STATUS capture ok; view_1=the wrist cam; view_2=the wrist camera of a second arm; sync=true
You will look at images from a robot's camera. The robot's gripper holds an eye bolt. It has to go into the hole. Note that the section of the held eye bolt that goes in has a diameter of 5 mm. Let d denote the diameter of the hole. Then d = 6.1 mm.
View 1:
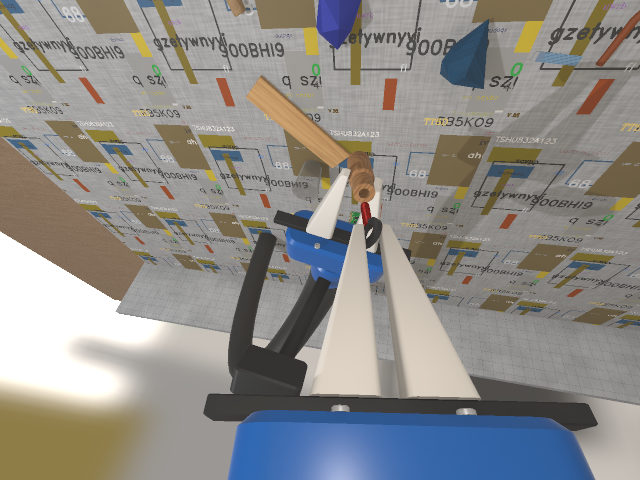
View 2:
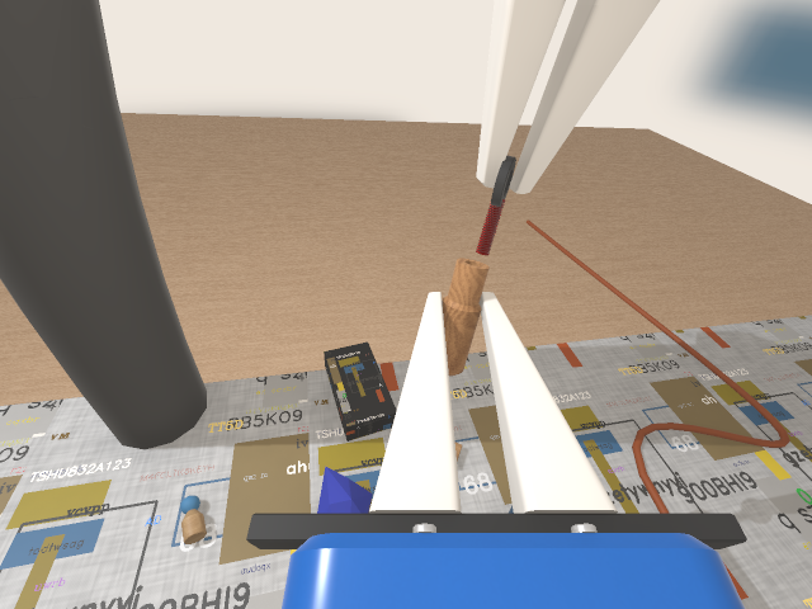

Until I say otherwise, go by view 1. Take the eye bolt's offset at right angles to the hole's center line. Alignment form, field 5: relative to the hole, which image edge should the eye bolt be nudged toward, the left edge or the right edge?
Right edge
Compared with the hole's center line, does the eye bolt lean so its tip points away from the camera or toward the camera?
toward
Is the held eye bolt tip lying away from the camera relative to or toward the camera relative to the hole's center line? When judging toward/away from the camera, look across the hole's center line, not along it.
away
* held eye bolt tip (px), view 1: [364, 205]
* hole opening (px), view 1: [364, 193]
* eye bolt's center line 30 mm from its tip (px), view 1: [370, 240]
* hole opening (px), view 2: [473, 263]
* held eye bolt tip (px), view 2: [482, 253]
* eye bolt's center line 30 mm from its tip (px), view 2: [509, 163]
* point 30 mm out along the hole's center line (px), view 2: [496, 178]
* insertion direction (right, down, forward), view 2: [-0.19, 0.91, 0.36]
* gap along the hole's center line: 5.2 mm
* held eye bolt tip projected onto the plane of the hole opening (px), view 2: [478, 267]
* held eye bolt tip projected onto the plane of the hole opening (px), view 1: [363, 200]
